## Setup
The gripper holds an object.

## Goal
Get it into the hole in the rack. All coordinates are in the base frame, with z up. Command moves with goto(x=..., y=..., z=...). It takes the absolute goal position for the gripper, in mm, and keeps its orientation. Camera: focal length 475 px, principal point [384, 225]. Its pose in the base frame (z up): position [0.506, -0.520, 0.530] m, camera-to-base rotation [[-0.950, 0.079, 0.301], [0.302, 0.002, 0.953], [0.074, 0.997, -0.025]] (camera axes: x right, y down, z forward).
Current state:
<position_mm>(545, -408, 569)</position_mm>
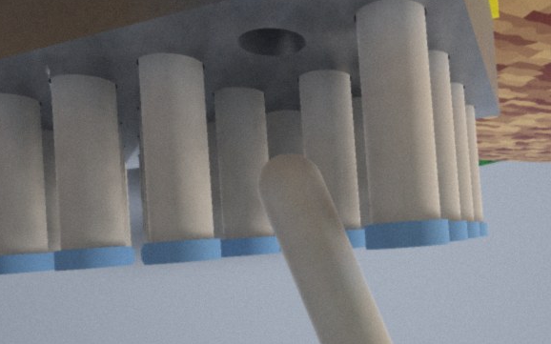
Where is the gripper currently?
(545, -408, 569)
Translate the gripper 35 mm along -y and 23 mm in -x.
goto(x=522, y=-443, z=569)
